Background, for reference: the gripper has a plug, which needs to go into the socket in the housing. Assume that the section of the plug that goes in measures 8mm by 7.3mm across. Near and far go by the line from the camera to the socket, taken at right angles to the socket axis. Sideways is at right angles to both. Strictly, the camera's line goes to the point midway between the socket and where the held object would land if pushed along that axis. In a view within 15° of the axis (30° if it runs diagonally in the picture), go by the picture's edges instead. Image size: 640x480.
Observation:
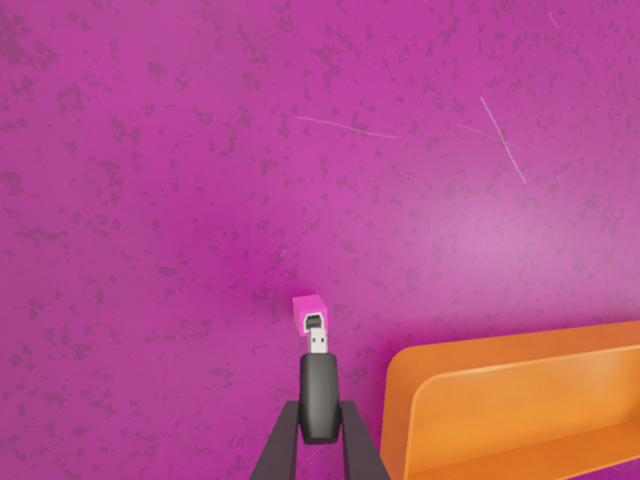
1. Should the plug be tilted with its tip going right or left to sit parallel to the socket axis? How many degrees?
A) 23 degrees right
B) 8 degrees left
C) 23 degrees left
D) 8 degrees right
C
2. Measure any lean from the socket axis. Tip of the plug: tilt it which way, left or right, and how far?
23° to the left
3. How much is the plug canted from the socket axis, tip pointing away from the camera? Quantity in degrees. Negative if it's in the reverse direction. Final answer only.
-26
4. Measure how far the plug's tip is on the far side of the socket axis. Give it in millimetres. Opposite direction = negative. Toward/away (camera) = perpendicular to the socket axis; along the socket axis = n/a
-2.9
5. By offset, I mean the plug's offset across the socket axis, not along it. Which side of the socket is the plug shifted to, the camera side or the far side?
The camera side, 2.9 mm.
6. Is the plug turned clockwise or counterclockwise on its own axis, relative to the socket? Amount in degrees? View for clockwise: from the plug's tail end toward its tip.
1 degree clockwise
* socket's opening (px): (313, 322)
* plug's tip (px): (317, 332)
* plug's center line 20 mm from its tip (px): (318, 379)
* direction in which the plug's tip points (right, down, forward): [-0.04, -0.68, 0.73]
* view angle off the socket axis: 30 degrees
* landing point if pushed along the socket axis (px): (310, 318)
